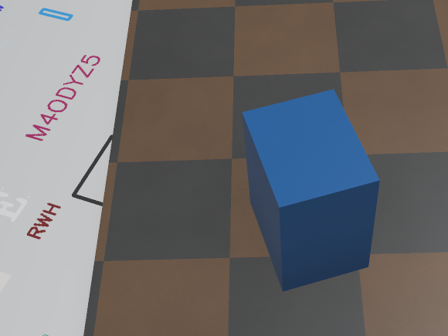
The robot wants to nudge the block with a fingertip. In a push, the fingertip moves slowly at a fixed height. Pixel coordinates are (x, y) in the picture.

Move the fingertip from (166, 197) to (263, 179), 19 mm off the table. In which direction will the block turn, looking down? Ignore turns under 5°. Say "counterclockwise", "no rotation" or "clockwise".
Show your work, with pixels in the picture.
In the picture, it goes mostly right.
The center of mass is at (307, 192). Projected to the push's height, it's at (307, 210).
The push's line passes above the center of mass.
Pushing right, above the center of mass, turns it clockwise.
Answer: clockwise
